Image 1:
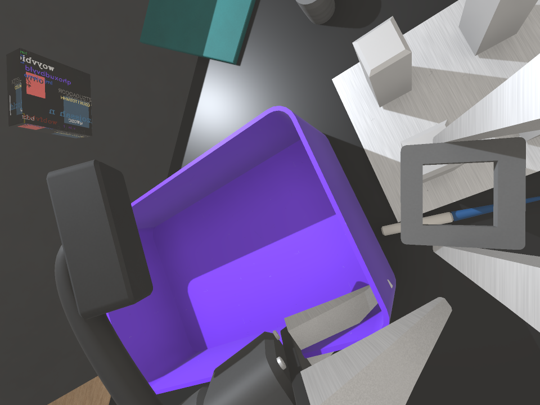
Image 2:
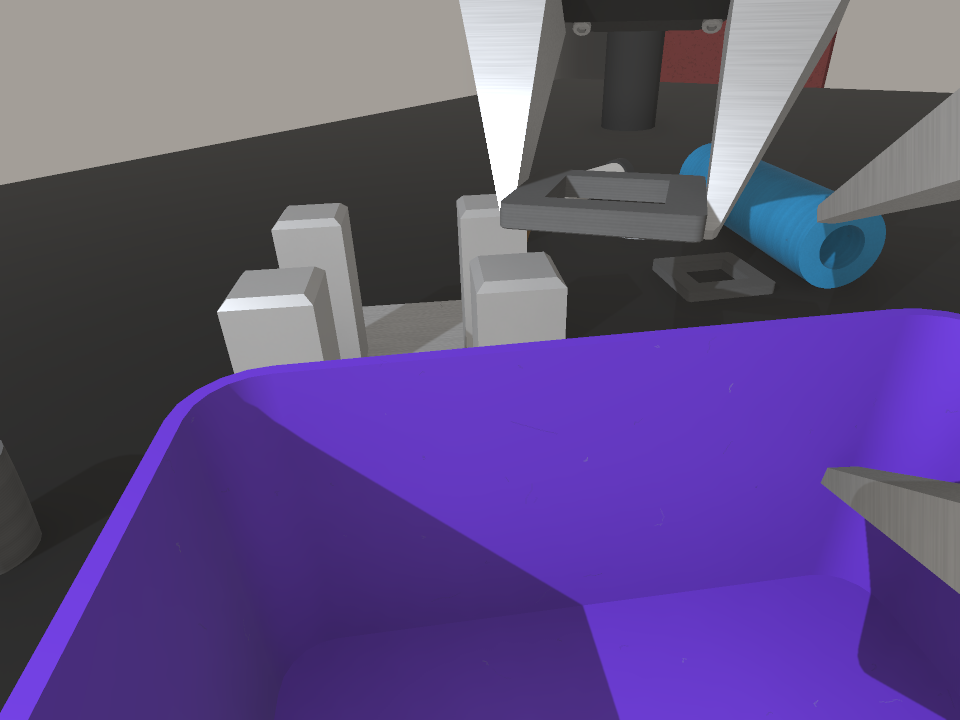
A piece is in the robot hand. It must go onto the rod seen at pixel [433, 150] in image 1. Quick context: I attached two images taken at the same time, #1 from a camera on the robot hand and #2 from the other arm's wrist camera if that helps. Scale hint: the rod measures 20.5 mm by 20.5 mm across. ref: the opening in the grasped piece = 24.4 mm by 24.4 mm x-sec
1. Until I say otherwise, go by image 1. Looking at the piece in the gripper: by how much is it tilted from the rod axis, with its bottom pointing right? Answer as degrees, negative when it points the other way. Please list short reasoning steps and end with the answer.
Bottom at [456, 194]
10 mm back along its center line: [461, 194]
If it were straight, that would be at [459, 194]
The difference has a component of 1.6 px right
At about 3.24 px/mm, that's 1.6 / 3.24 = 0.5 mm
Its upper end leans asin(0.5 / 10) = 3° that way, so its bottom points left
=> -3
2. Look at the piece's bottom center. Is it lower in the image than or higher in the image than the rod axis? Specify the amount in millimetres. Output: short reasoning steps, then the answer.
Bottom at [456, 194], rod at [433, 150]
Gap along the axis ≈ 12.0 mm
Pushed straight on, it lands at [452, 194]
Its miss has a component of 44.9 px down in the image
Scale that way ≈ 2.27 px/mm
Offset = 44.9 / 2.27 = 19.8 mm
=> lower, 19.8 mm
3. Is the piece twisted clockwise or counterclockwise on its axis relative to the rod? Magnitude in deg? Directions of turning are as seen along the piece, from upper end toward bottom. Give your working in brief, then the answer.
Across its bottom, its midline runs from [455, 244] to [456, 143]
Matched to the rod, that would run from [479, 241] to [433, 149]
So it's rolled about 23° clockwise
=> clockwise, 23°
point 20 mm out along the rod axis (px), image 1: [437, 142]
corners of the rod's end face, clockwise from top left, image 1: [406, 142], [444, 124], [462, 158], [422, 175]
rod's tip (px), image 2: [515, 265]
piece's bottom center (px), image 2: [608, 211]
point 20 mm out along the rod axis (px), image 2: [515, 179]
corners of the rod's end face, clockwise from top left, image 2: [477, 255], [543, 251], [557, 276], [484, 281]
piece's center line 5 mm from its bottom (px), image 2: [610, 189]
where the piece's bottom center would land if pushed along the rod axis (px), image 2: [604, 262]
